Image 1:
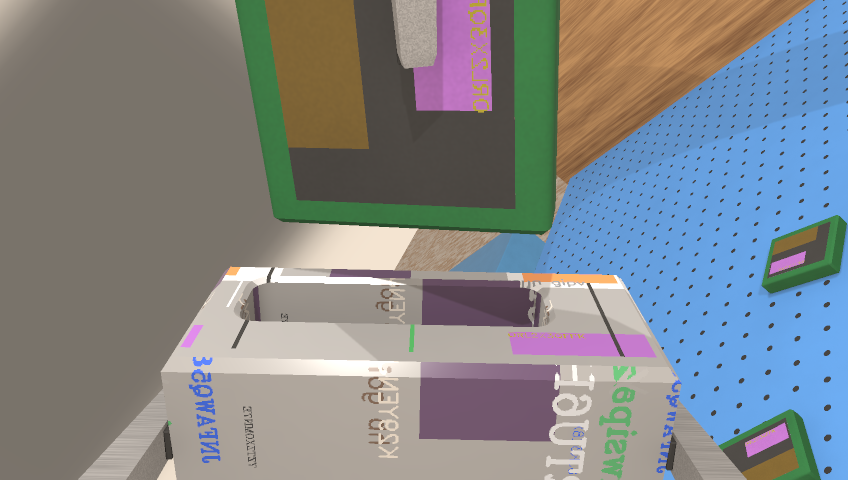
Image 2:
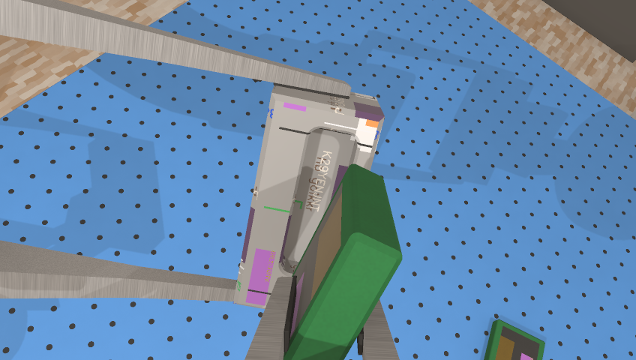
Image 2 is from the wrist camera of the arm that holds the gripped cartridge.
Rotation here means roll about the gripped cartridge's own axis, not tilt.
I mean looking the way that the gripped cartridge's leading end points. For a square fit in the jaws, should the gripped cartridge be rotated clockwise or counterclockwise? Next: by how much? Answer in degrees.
24° counterclockwise
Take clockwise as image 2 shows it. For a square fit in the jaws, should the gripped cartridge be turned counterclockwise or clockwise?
Counterclockwise
